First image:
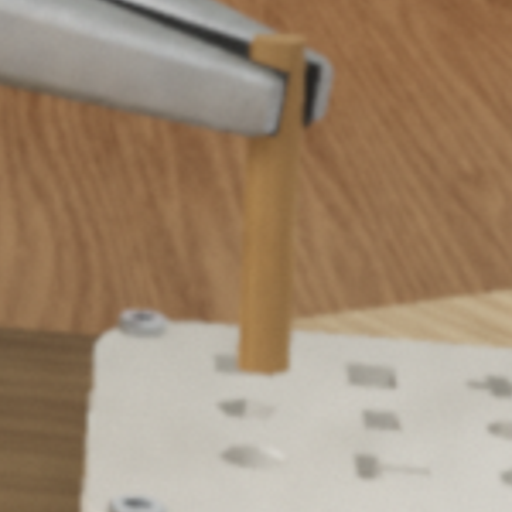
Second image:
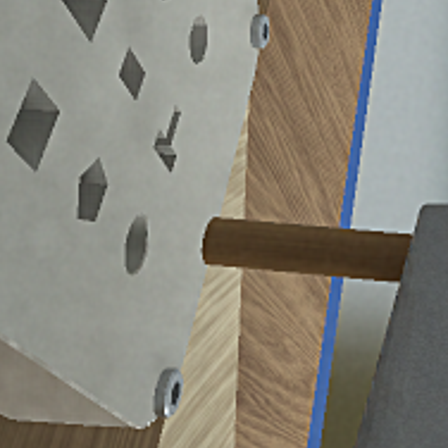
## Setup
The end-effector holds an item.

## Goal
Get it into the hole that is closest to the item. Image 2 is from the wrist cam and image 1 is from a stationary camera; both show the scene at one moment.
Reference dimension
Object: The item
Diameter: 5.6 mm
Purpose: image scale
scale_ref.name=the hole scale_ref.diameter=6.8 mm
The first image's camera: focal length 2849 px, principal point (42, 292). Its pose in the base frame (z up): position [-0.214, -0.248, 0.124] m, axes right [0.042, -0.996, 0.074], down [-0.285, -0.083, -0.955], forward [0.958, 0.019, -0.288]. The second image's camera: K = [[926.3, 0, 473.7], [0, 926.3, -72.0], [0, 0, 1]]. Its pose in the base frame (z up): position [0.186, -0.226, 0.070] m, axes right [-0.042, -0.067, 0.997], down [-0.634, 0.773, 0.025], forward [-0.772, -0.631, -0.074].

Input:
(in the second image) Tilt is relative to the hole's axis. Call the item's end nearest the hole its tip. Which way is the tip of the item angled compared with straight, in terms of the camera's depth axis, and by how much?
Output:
Away from the camera, 3°

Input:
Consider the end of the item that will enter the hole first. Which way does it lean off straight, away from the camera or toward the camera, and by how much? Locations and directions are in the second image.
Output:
Away from the camera, 3°

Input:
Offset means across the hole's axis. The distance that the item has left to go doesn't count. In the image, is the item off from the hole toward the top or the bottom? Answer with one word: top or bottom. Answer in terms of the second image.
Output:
top

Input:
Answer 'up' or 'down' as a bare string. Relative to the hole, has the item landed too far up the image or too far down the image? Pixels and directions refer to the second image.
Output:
up

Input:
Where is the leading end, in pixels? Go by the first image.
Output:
(263, 367)

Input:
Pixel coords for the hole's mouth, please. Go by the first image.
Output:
(251, 456)

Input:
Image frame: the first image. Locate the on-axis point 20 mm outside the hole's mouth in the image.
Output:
(269, 277)

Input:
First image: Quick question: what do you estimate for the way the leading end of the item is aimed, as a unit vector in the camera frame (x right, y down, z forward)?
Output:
[-0.03, 0.97, 0.25]

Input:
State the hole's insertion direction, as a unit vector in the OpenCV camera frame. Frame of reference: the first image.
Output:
[-0.07, 0.95, 0.29]

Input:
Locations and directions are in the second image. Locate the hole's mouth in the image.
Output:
(137, 244)

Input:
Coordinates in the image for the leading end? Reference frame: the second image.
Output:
(211, 240)

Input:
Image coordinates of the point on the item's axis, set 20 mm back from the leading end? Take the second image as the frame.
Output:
(369, 255)

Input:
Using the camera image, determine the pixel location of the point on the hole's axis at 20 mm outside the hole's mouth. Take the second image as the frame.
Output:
(295, 252)

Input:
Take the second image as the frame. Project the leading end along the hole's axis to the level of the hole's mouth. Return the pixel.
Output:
(135, 236)

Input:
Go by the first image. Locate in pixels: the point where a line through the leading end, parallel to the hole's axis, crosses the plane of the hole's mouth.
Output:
(254, 452)
